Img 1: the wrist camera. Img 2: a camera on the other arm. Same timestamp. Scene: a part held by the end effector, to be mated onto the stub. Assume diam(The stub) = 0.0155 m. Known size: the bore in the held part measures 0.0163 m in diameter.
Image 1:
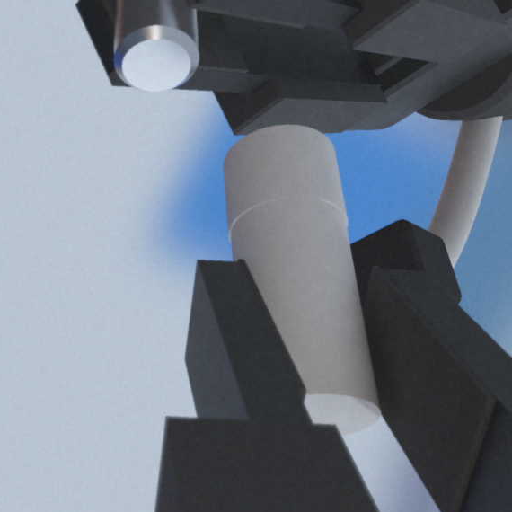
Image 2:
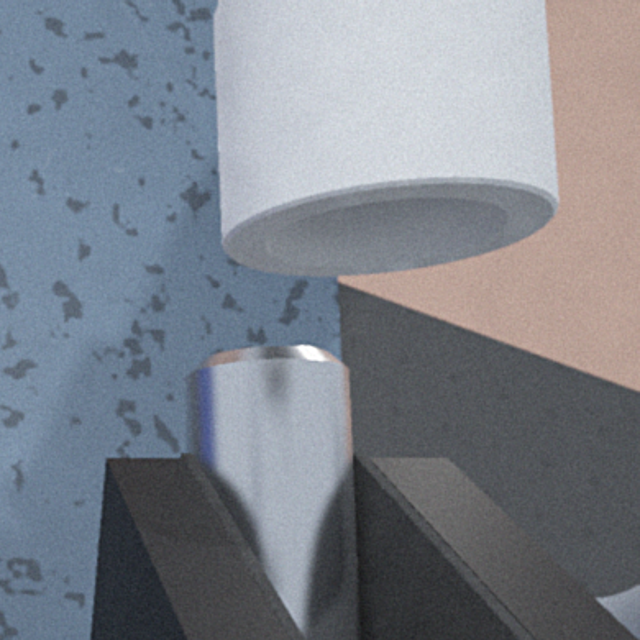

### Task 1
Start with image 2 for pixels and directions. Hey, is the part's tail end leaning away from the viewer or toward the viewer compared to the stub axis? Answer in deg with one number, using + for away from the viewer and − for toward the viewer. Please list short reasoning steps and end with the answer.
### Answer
Leading end at (383, 235)
10 mm back along its center line: (376, 101)
If it were straight, that would be at (376, 102)
The difference has a component of 0.7 px toward the viewer
At about 5.39 px/mm, that's 0.7 / 5.39 = 0.1 mm
Its tail end leans asin(0.1 / 10) = 1° that way, so its leading end points away from the viewer
=> -1

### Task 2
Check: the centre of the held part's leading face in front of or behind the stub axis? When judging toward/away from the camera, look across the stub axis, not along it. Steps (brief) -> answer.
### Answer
Image 2: leading end at (383, 235), stub at (264, 360)
Image 1: leading end at (277, 161), stub at (156, 66)
Let g be the gap along the axis, d the offset away from image 2's camera, and s the offset to the right in image 2
s ≈ 9.8 mm
In image 2 it looks 8.4 mm out along the axis: 0.98 g - 0.21 d + 0.01 s = 8.4
In image 1 it looks 20.0 mm out along the axis: 0.67 g - 0.66 d - 0.35 s = 20.0
Solving: g = 1.1 mm, d = -34.4 mm
=> In front
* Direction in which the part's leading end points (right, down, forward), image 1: [0.04, -0.85, 0.52]
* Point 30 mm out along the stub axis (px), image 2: (252, 71)
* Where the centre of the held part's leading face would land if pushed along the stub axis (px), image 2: (384, 250)
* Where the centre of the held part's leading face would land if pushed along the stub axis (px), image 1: (277, 156)

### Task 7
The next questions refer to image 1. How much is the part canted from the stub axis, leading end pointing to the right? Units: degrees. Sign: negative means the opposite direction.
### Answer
0
